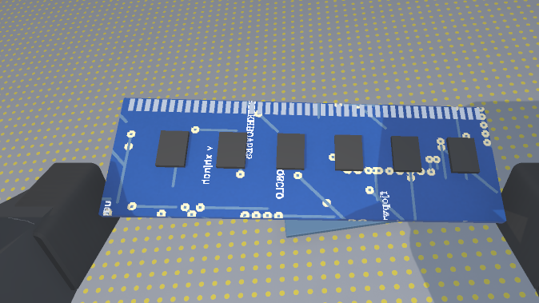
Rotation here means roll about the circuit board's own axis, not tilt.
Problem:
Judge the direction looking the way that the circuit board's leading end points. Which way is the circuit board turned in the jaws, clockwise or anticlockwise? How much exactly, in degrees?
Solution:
Clockwise, 2°
